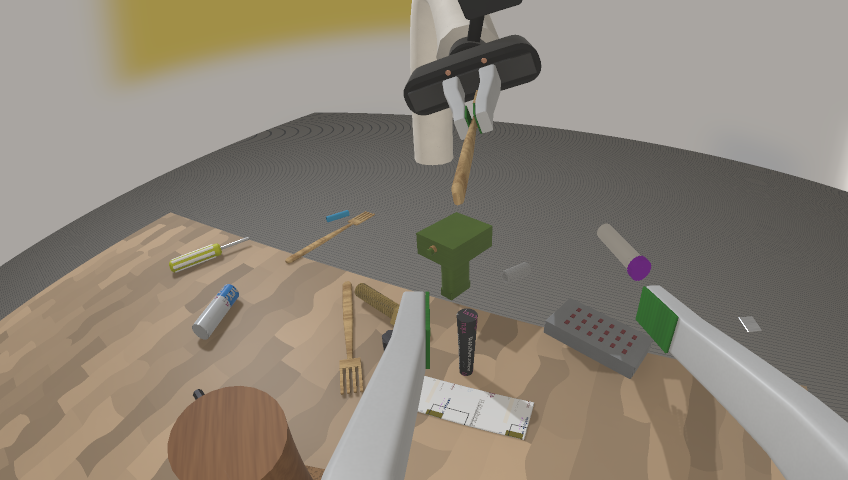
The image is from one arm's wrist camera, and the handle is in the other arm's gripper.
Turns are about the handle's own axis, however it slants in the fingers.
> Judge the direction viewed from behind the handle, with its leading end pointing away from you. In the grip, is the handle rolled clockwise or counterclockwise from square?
counterclockwise
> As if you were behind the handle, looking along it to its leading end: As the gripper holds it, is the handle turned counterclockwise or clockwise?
counterclockwise
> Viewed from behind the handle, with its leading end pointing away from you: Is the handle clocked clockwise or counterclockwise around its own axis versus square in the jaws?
counterclockwise
